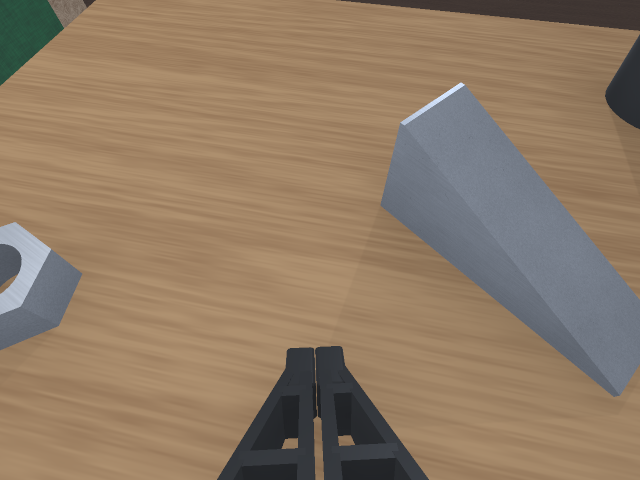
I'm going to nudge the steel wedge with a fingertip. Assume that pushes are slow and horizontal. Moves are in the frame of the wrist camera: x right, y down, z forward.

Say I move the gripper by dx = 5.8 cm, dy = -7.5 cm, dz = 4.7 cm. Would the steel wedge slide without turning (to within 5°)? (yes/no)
no

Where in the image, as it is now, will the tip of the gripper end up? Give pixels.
[438, 170]

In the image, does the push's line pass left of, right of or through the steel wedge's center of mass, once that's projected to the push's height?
Left of it
